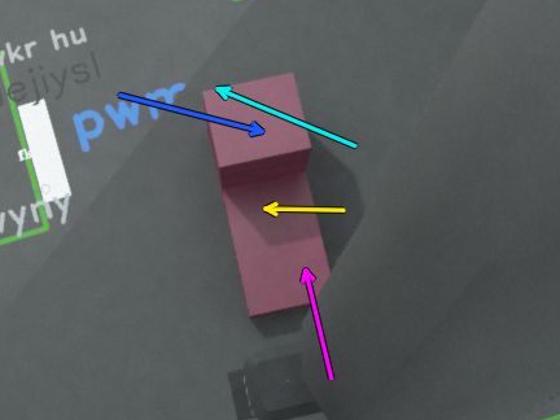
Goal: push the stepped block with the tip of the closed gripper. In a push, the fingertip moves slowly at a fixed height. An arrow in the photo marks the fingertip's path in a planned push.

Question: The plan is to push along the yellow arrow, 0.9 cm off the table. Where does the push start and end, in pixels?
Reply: From (343, 210) to (265, 208)

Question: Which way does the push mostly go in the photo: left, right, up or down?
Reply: left

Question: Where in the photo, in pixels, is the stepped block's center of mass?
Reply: (262, 169)

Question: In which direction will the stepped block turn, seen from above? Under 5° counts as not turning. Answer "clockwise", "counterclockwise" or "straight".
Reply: clockwise
